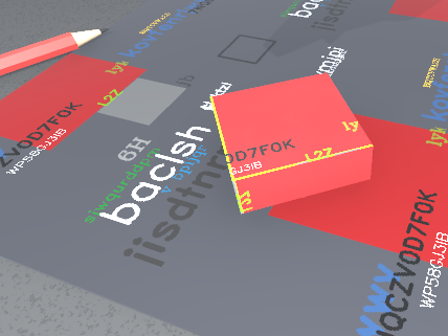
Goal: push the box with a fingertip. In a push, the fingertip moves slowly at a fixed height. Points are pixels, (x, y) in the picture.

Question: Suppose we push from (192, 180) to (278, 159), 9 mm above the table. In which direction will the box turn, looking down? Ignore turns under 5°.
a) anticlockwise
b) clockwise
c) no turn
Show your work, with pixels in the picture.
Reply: In the picture, it goes mostly right.
The center of mass is at (287, 136).
The push's line passes below the center of mass.
Pushing right, below the center of mass, turns it counterclockwise.
Answer: a
